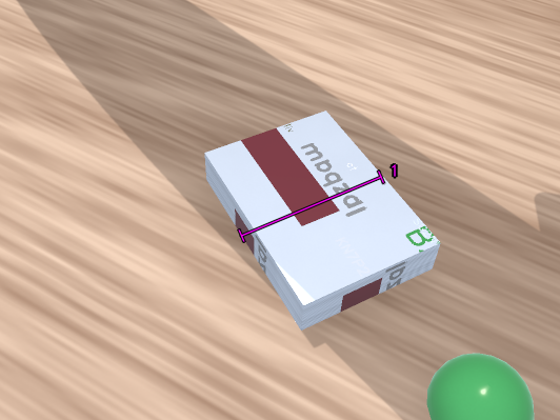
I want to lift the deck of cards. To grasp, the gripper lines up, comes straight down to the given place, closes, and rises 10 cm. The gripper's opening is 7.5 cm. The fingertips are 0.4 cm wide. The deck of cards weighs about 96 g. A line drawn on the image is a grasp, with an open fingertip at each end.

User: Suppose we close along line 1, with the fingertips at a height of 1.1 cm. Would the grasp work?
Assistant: Yes
